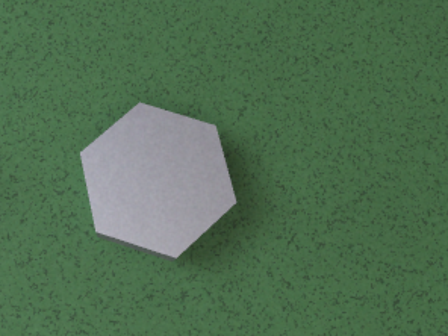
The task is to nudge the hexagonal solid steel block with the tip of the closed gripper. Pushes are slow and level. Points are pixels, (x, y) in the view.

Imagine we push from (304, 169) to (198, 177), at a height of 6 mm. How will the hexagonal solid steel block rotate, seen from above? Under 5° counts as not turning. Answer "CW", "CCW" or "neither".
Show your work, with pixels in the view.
In the view, it goes mostly left.
The center of mass is at (156, 181).
The push's line passes through the center of mass.
Pushing left, through the center of mass, slides it with almost no turn.
Answer: neither
